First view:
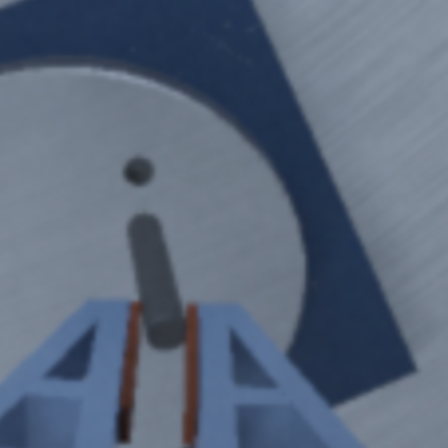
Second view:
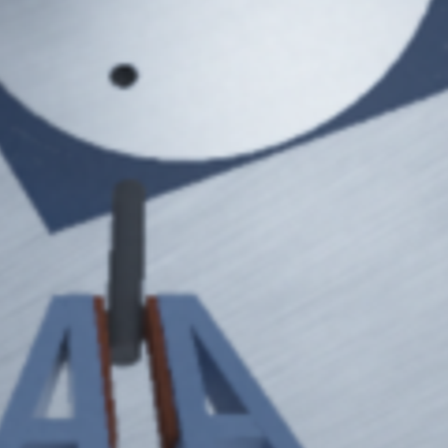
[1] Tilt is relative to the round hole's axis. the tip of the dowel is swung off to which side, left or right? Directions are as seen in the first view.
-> left
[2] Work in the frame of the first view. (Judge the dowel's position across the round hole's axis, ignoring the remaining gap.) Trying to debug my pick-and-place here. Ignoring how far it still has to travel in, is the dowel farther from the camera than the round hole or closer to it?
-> Closer
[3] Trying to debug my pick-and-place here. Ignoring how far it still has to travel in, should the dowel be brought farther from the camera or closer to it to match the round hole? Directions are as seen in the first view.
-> Farther
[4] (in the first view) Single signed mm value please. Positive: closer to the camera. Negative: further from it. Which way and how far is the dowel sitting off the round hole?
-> 2.0
